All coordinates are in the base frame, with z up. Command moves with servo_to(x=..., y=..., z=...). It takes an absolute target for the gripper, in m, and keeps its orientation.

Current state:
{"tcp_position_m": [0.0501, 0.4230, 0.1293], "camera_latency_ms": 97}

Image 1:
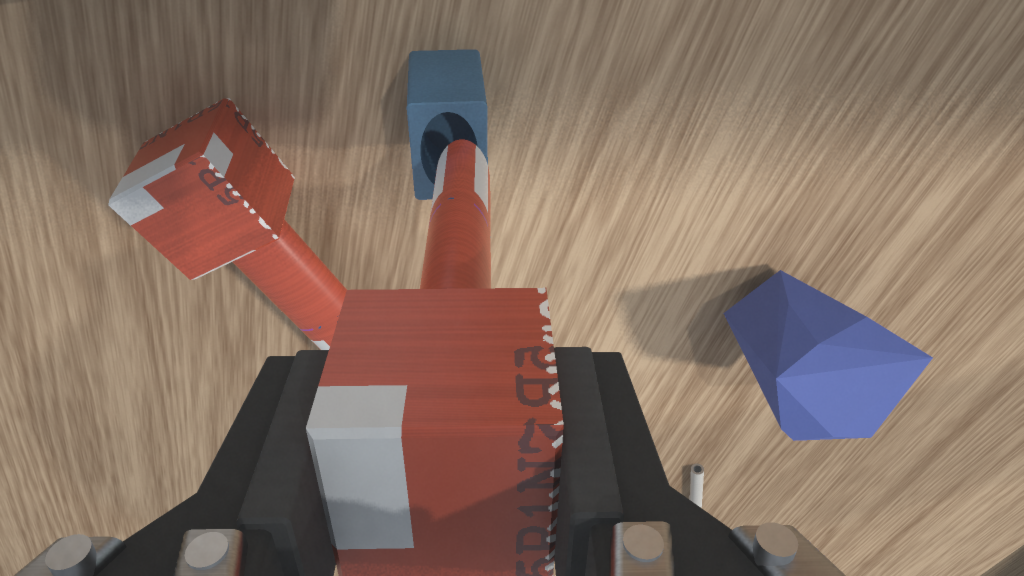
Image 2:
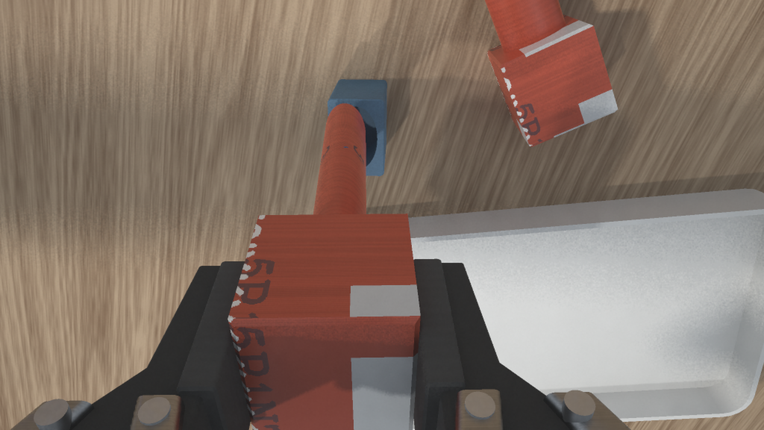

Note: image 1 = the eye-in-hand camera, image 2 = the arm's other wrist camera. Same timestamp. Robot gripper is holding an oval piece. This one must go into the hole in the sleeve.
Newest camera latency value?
97 ms
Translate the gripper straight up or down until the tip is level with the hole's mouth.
servo_to(x=0.0501, y=0.4230, z=0.1224)
